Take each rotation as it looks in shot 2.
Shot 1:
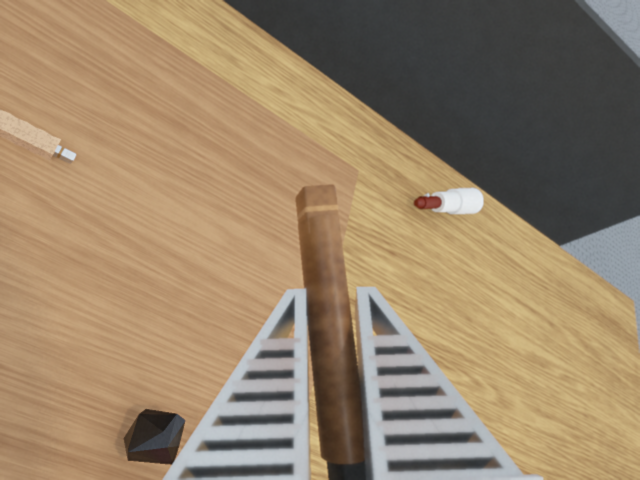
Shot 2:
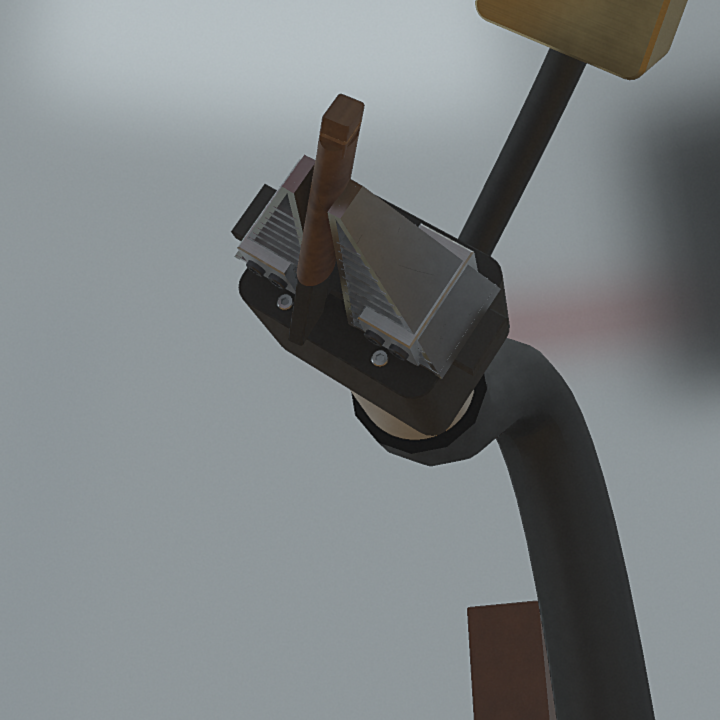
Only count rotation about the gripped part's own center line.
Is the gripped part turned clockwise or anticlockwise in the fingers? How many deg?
12° anticlockwise
